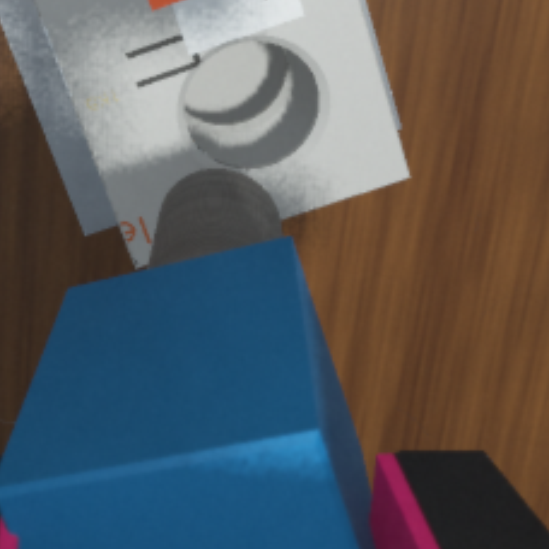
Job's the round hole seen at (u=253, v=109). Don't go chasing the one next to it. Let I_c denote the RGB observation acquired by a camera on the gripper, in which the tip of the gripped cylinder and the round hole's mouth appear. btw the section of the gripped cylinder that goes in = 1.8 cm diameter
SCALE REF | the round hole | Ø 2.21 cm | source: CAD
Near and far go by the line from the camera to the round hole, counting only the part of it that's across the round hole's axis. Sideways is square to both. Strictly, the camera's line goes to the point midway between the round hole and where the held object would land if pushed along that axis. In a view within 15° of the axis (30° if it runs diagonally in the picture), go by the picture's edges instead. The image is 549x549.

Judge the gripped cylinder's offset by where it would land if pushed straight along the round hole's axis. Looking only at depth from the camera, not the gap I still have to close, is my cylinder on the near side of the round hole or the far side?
It's on the far side.
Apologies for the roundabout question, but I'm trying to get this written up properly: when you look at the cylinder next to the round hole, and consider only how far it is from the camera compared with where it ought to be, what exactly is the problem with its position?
It's too far from the camera
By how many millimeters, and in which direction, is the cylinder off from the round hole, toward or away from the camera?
8 mm away from the camera
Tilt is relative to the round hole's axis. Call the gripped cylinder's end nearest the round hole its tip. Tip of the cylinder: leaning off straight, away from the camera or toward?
Away
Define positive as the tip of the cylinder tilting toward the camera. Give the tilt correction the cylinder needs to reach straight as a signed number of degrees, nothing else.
10
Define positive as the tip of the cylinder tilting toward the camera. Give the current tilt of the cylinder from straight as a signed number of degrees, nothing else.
-10
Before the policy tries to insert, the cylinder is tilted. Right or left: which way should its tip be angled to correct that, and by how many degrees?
Left, 9 degrees
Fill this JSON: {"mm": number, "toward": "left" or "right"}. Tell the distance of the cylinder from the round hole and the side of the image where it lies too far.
{"mm": 13, "toward": "left"}
